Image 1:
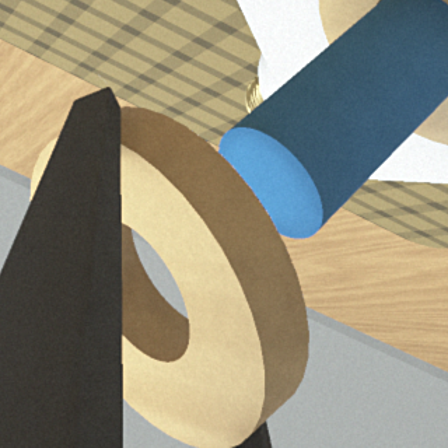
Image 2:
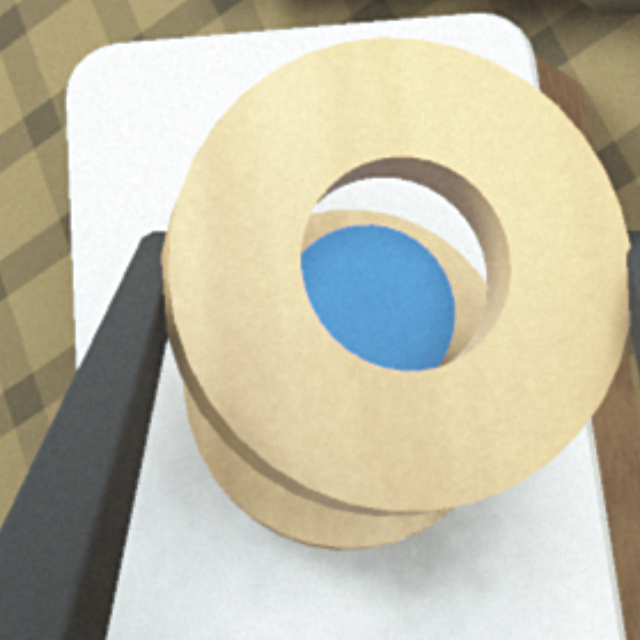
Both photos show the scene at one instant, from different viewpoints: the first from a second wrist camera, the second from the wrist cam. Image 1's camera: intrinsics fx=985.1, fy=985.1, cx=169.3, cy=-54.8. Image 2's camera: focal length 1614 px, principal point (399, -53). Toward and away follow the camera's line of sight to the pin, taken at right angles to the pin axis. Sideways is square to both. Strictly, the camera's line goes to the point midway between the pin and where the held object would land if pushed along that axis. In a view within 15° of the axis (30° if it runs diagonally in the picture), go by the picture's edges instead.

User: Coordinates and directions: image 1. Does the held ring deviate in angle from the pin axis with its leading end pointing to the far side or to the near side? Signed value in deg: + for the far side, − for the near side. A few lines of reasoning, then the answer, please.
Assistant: Leading end at (181, 257)
10 mm back along its center line: (110, 307)
If it were straight, that would be at (114, 320)
The difference has a component of 3.7 px to the near side
At about 3.89 px/mm, that's 3.7 / 3.89 = 1.0 mm
Its tail end leans asin(1.0 / 10) = 6° that way, so its leading end points to the far side
Final answer: 6

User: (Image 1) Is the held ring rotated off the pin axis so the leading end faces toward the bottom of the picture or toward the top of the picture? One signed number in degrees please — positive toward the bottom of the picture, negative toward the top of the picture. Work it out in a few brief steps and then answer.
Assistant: Leading end at (181, 257)
10 mm back along its center line: (110, 307)
If it were straight, that would be at (114, 320)
The difference has a component of 11.8 px toward the top of the picture
At about 10.35 px/mm, that's 11.8 / 10.35 = 1.1 mm
Its tail end leans asin(1.1 / 10) = 6° that way, so its leading end points toward the bottom of the picture
Final answer: 6

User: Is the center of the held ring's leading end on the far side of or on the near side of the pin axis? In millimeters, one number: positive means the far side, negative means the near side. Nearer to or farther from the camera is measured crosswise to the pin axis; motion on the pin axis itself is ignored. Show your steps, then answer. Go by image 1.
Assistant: Leading end at (181, 257), pin at (268, 183)
Gap along the axis ≈ 14.8 mm
Pushed straight on, it lands at (267, 177)
Its miss has a component of 2.8 px to the near side
Scale that way ≈ 4.76 px/mm
Offset = 2.8 / 4.76 = 0.6 mm
Final answer: -0.6

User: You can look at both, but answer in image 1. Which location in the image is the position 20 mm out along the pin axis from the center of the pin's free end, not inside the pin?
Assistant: (148, 295)

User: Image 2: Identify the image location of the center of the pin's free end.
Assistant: (367, 311)

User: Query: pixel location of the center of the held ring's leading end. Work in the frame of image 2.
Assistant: (387, 278)

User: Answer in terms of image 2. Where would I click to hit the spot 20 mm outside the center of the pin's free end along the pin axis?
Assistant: (381, 261)

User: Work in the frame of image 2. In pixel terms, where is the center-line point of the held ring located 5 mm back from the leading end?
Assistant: (402, 265)

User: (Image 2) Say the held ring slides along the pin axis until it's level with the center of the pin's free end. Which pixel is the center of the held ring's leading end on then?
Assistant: (376, 313)

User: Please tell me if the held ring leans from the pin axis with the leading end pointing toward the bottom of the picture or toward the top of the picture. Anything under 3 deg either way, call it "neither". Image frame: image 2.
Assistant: neither
